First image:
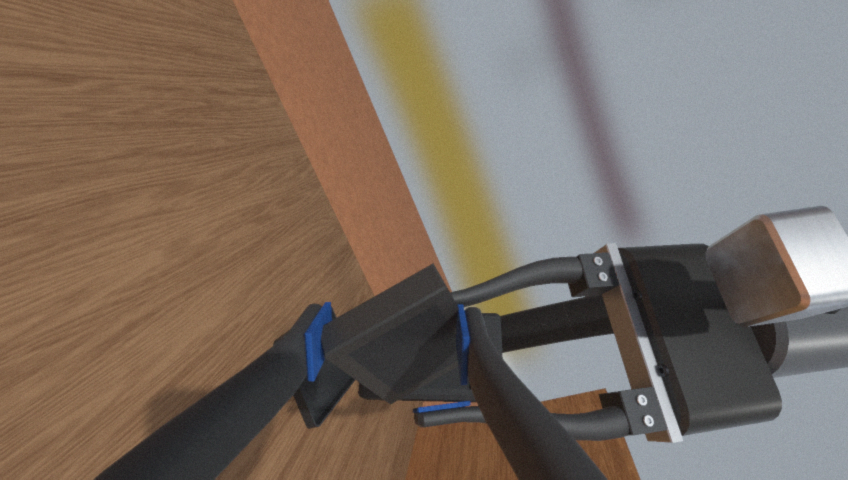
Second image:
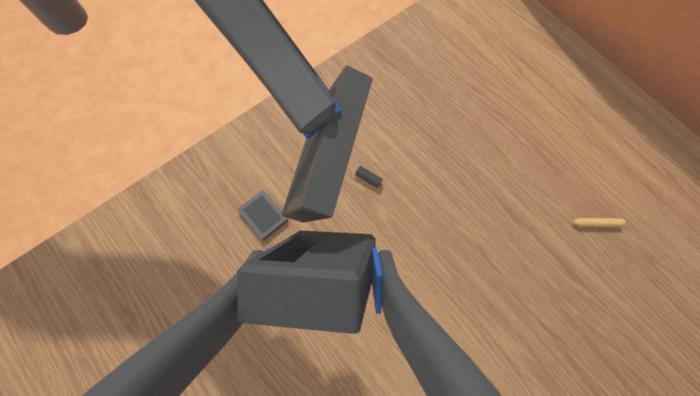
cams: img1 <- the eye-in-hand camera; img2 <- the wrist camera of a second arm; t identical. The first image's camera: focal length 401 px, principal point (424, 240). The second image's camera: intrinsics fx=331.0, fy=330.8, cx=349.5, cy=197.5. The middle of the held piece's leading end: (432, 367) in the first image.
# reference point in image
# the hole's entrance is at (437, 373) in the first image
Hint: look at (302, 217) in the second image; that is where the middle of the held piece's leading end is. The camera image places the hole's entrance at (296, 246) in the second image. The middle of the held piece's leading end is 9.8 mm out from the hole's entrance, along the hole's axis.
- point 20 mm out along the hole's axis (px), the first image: (439, 367)
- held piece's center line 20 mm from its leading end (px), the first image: (414, 346)
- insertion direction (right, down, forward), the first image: [0.00, 0.42, 0.91]
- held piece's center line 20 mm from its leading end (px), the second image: (319, 164)
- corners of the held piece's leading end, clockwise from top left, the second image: (282, 216), (302, 209), (329, 218), (302, 222)
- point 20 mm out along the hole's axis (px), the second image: (297, 188)
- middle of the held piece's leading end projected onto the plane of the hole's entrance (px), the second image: (302, 244)
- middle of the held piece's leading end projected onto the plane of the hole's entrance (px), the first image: (431, 370)

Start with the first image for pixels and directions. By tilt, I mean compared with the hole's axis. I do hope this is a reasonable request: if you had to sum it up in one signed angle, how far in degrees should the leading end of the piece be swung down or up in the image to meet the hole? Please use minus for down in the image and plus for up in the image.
+12°

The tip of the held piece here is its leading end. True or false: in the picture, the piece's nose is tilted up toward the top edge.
False

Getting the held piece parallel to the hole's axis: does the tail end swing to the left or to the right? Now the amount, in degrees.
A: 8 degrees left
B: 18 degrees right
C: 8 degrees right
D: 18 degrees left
B

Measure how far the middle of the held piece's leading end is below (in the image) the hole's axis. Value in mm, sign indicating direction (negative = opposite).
-1.3

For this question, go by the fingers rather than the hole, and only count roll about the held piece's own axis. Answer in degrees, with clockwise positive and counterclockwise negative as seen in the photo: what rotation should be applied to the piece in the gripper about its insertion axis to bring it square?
+25°

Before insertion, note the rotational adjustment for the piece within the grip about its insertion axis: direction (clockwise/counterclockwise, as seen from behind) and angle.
Clockwise, 25°

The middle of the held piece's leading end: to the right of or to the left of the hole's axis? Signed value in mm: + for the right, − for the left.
-2.2

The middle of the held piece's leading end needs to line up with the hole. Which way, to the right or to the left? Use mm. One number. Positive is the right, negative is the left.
2.2

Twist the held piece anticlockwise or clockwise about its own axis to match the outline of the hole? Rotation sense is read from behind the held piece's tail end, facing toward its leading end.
clockwise

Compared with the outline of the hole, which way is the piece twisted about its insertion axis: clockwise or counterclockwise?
It's twisted counterclockwise.

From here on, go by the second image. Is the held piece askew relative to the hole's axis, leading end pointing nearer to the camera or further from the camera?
nearer

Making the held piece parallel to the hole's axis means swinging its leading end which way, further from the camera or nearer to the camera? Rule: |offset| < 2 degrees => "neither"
further

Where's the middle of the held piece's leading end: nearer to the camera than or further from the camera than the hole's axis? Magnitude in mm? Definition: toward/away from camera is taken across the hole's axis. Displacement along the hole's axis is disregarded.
1.8 mm further

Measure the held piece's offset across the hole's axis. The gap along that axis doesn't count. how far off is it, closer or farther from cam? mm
farther, 1.8 mm
